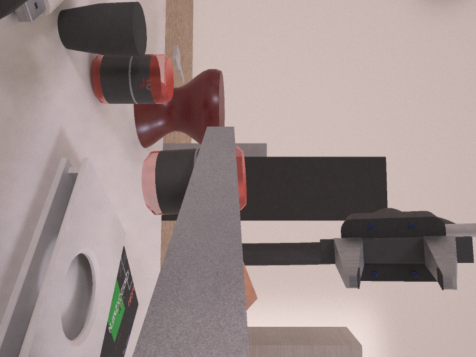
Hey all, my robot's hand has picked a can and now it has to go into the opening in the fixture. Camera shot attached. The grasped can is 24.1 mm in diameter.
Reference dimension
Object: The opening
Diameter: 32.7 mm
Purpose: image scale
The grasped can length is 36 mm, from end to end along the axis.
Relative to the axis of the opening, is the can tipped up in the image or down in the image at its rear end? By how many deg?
3.1 degrees up

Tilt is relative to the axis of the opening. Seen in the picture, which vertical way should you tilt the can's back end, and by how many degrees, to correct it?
Down, 3.1°

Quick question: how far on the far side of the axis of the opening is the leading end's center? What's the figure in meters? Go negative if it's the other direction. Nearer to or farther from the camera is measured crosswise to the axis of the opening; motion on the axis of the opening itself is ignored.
-0.0115

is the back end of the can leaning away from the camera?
no

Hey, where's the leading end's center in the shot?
[149, 183]

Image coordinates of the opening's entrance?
[82, 295]

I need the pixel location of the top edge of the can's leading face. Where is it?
[149, 157]

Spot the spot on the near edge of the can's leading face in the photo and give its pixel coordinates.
[141, 179]

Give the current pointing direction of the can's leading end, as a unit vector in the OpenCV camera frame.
[-1.00, 0.06, 0.03]

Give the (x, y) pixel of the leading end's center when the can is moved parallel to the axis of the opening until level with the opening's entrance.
[77, 183]

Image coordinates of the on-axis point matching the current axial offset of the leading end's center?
[152, 295]
